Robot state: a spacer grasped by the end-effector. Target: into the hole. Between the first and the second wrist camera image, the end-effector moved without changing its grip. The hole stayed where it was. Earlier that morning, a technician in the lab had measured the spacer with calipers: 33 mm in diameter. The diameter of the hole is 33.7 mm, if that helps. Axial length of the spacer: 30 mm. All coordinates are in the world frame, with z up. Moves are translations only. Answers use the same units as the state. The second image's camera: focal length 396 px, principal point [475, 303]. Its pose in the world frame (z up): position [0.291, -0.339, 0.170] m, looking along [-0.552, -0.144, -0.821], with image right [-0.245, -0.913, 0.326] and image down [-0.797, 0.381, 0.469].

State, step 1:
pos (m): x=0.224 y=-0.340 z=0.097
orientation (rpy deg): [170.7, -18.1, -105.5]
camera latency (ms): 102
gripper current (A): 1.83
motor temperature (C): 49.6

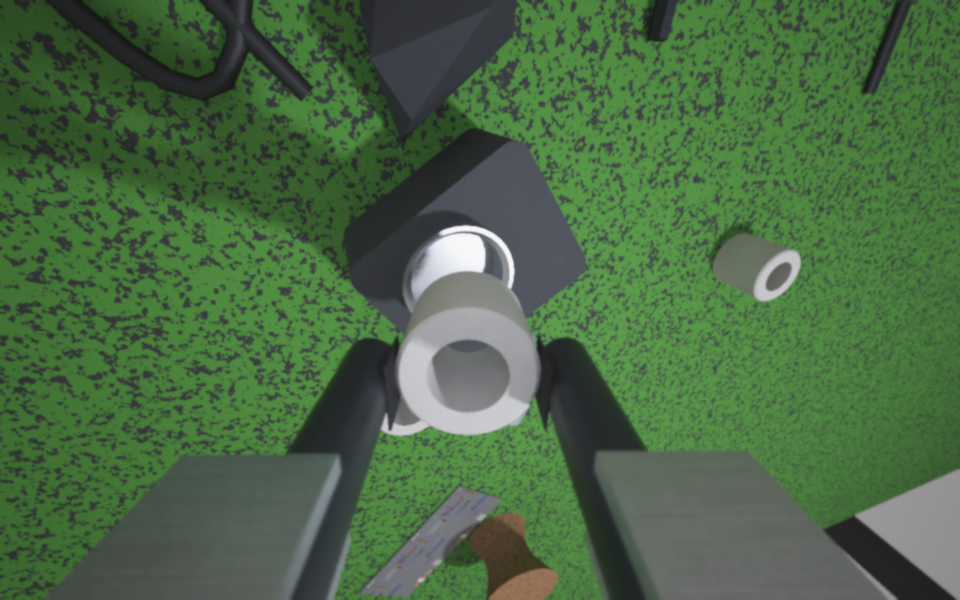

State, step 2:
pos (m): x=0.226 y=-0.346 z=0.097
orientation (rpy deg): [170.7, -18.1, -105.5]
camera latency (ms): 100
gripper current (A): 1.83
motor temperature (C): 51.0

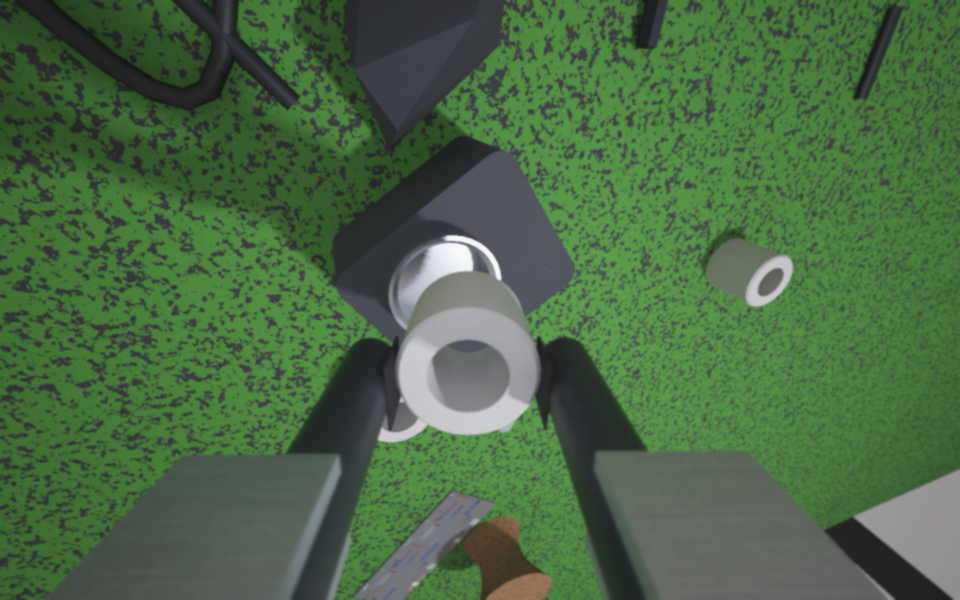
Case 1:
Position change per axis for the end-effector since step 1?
x=0.002 y=-0.006 z=0.000
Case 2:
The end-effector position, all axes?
x=0.226 y=-0.346 z=0.097
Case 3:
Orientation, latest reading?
[170.7, -18.1, -105.5]
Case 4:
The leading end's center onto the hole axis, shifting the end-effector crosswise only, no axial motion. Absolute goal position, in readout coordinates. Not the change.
x=0.225 y=-0.346 z=0.097
